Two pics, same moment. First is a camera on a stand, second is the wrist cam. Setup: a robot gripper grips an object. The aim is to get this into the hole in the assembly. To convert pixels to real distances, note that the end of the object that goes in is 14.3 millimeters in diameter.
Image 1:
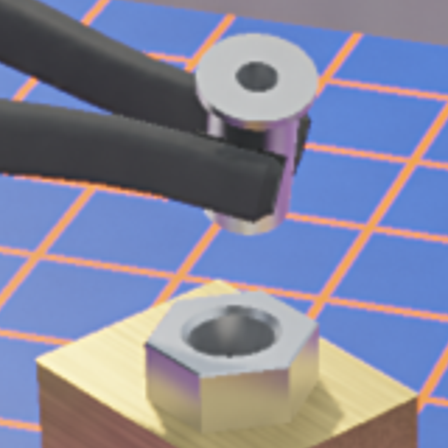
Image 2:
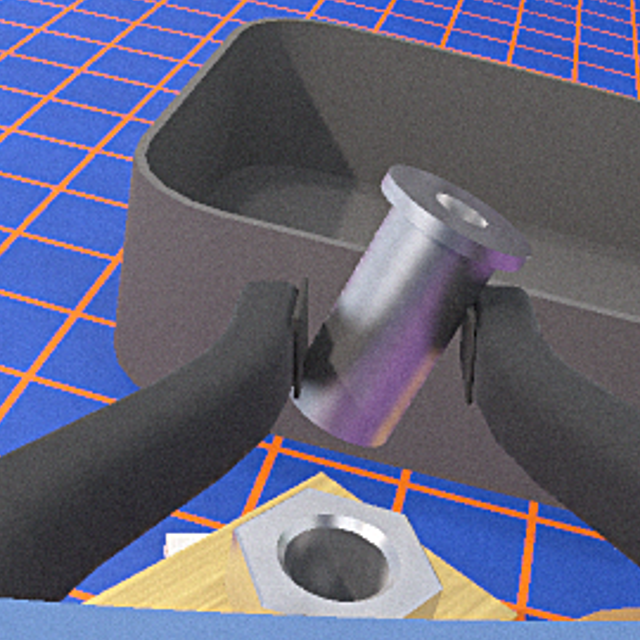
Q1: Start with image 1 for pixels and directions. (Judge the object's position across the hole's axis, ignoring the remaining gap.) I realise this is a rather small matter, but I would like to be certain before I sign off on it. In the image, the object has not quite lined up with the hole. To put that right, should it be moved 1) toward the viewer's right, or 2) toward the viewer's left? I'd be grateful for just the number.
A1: 2
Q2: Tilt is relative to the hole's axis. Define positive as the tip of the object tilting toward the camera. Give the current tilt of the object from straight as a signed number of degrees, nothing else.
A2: -19
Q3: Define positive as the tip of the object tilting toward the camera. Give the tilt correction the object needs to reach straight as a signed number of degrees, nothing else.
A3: 19
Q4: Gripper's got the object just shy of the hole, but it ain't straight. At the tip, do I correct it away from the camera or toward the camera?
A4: Toward
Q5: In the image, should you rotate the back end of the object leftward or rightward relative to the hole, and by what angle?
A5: Leftward, 4°
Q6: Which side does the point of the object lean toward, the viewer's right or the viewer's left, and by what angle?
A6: The viewer's left, 4°
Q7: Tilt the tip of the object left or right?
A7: Right
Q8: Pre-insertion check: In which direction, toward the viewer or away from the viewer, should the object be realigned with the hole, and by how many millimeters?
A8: Toward the viewer, 4 mm
